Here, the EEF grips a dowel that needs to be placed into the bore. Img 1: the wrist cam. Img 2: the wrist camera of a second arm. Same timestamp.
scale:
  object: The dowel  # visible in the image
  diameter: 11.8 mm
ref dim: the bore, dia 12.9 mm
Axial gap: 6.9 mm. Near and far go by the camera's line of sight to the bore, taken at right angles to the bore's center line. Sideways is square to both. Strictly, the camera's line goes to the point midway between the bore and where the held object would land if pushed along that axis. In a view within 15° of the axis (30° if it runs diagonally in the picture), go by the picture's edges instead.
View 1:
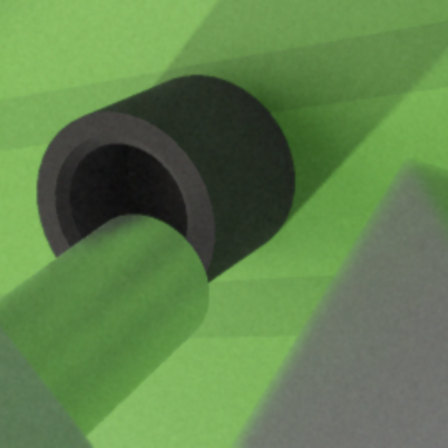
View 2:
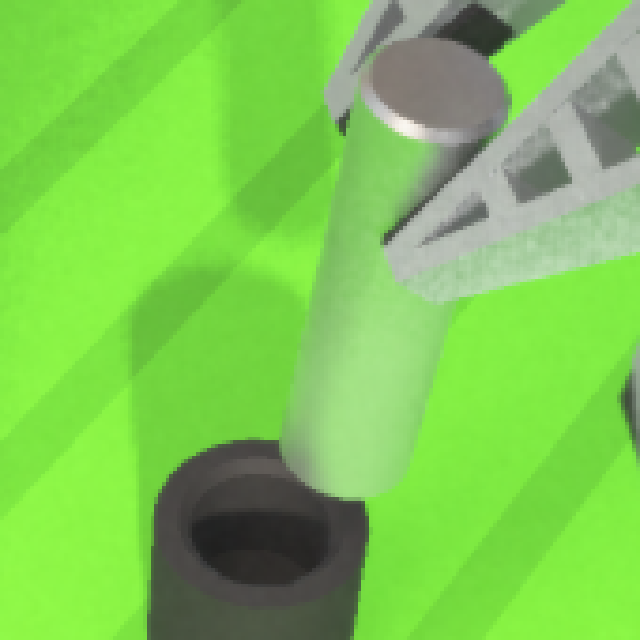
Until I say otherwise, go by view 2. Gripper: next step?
Swing the dowel's tail end 4° left, pivoting on its tip. Shift the dowel 6.5 mm left and 3.5 mm to the near side. Then slide it straight in.
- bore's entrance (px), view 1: (121, 212)
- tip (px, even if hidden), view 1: (149, 276)
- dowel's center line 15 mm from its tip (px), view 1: (64, 347)
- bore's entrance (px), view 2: (261, 521)
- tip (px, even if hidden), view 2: (344, 452)
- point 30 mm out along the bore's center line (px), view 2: (287, 289)
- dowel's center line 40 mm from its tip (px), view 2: (428, 117)
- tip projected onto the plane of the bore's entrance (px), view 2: (337, 501)
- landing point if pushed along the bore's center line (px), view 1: (187, 252)
